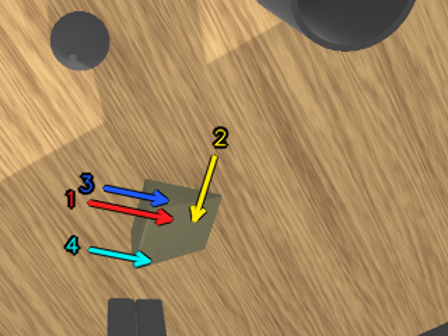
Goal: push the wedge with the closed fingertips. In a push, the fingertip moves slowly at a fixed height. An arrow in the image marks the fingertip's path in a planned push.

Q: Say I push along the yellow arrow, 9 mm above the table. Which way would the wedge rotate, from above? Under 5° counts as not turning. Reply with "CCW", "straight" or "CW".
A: CW
